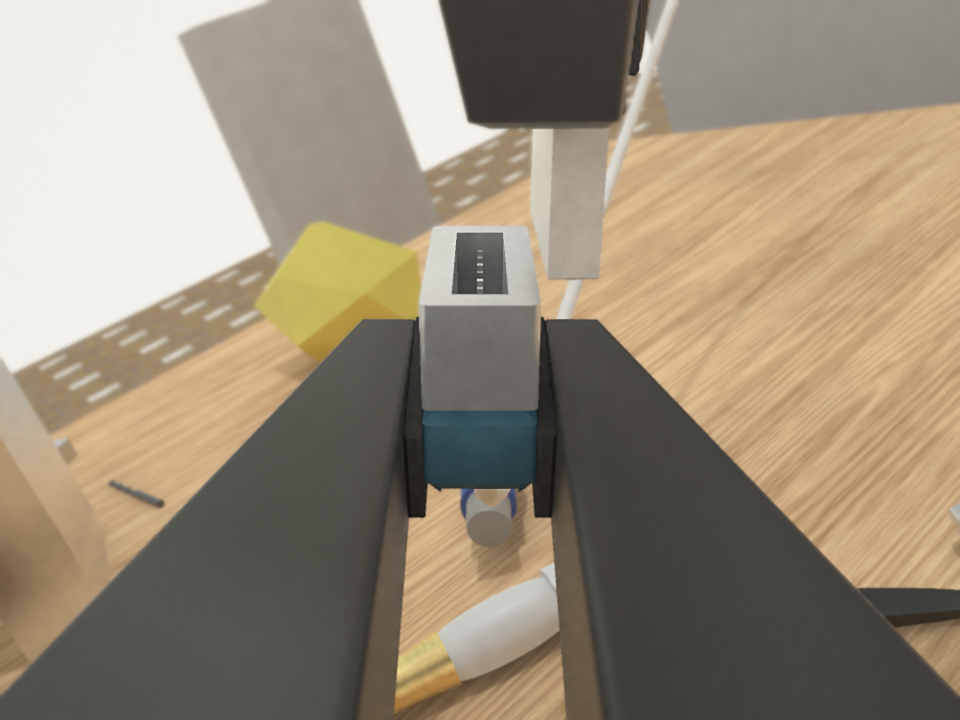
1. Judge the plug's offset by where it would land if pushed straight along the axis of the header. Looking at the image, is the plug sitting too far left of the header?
No
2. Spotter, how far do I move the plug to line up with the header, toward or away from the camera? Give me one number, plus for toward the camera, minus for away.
-2.3 mm
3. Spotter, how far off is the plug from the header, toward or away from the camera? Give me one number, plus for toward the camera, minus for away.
+2.3 mm
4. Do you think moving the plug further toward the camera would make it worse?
Yes
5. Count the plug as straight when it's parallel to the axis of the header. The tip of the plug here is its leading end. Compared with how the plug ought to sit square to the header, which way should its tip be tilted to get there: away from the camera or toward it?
Toward it
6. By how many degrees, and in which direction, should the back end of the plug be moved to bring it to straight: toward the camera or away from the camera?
3°, away from the camera
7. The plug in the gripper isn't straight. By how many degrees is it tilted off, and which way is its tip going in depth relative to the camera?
3°, tip away from the camera
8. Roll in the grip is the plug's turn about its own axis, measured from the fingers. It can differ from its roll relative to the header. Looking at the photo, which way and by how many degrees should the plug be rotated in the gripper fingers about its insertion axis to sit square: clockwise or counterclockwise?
clockwise, 14°
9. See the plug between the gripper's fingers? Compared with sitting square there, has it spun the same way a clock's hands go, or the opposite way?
It has spun the opposite way to a clock's hands, by 14°.
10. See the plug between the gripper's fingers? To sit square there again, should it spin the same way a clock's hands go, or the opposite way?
It should spin the same way as a clock's hands, by 14°.
